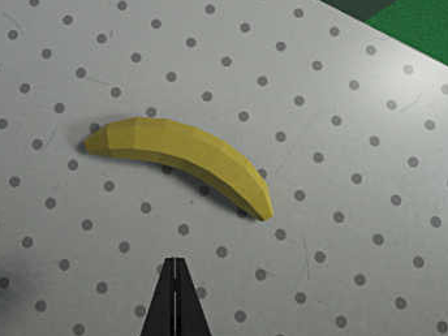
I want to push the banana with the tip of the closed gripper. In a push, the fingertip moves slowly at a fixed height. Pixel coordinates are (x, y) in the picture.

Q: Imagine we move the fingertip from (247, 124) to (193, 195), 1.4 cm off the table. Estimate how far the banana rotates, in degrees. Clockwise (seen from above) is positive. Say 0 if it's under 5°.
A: 39

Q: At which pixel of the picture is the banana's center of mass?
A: (185, 155)

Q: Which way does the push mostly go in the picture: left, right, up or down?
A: down
